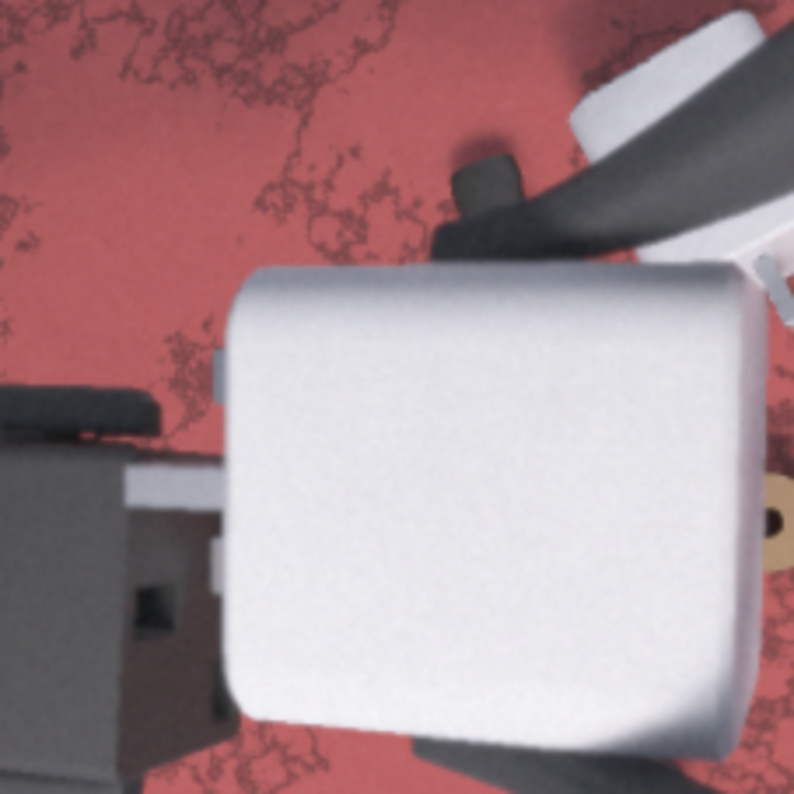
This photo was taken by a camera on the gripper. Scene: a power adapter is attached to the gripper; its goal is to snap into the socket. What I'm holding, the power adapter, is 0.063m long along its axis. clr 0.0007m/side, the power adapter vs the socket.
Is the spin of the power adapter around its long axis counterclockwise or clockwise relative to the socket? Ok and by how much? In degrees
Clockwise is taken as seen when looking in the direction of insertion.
6° counterclockwise
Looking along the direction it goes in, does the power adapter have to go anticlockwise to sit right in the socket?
No
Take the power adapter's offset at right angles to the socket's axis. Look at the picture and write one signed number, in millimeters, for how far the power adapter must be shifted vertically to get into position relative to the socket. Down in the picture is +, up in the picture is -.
+14 mm
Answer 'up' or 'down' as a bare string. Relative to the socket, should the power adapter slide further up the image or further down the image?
down
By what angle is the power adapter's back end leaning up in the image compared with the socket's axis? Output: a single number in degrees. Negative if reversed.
0
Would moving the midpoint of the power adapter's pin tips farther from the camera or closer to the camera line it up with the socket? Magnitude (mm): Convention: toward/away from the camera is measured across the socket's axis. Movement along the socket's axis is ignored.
8 mm farther
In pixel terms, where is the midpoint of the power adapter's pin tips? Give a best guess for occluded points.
(177, 476)
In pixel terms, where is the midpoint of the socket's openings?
(191, 605)
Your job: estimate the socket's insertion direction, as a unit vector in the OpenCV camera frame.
[-0.96, -0.02, 0.28]
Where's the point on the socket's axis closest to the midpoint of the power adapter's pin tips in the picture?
(202, 606)
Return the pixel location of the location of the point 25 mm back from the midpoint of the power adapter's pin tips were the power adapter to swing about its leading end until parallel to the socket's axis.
(389, 484)
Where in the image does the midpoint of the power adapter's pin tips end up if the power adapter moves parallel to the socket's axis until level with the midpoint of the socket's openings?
(164, 476)
